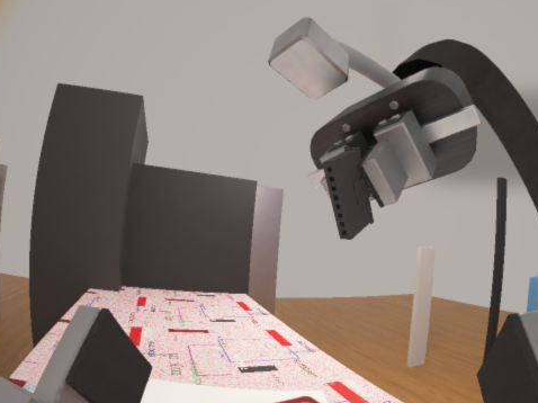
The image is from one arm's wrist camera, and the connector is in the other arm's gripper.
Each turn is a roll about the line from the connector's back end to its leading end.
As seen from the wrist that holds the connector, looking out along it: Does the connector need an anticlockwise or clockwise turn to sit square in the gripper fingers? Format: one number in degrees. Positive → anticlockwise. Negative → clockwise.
-15
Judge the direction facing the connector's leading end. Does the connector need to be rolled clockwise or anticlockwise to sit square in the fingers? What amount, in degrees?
Anticlockwise, 15°
